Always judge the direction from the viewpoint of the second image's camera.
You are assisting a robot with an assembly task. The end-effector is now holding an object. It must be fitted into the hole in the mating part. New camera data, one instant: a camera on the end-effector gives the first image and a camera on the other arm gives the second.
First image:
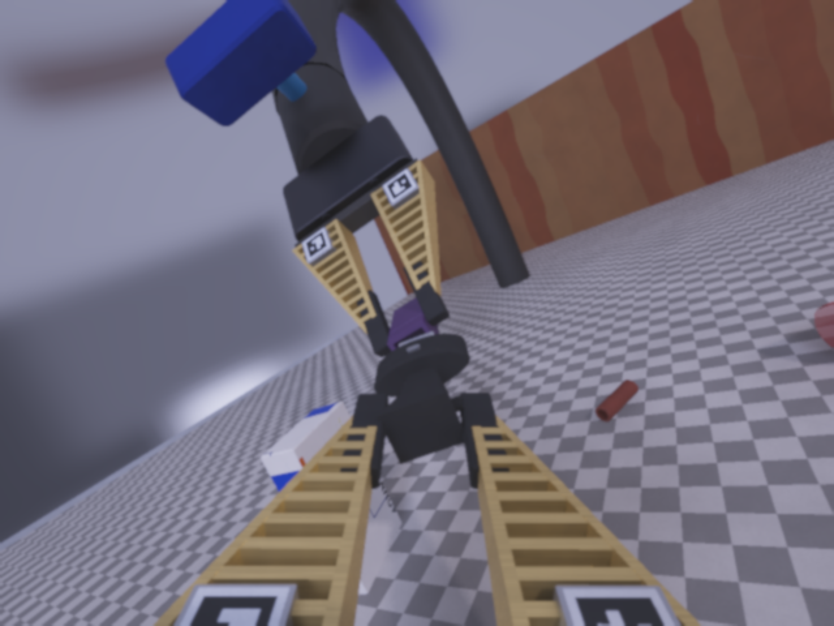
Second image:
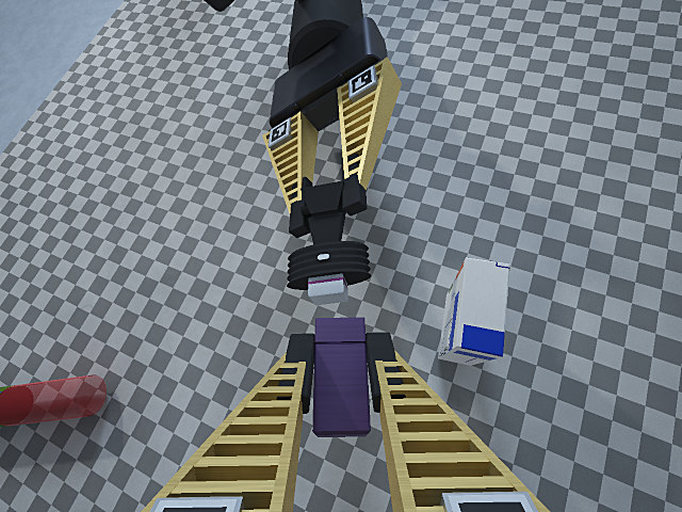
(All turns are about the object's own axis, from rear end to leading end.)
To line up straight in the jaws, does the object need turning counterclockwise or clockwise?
Counterclockwise
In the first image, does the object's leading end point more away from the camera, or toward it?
Away
